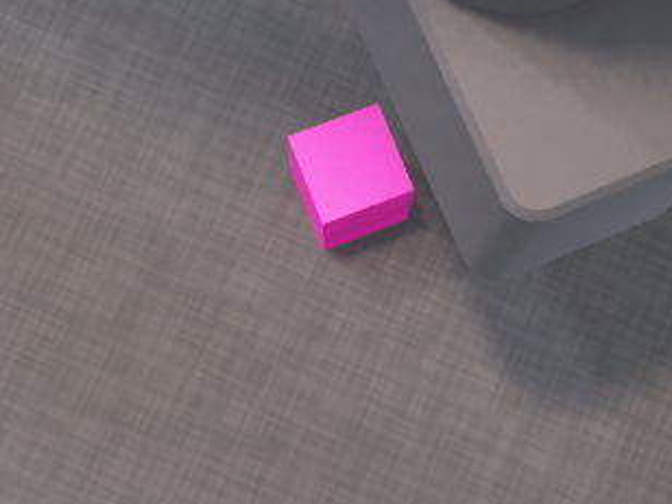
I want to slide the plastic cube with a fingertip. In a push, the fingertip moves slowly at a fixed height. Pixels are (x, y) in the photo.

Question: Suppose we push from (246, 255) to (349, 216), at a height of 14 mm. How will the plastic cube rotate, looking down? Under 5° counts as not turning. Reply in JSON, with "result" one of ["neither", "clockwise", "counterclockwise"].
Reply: {"result": "counterclockwise"}
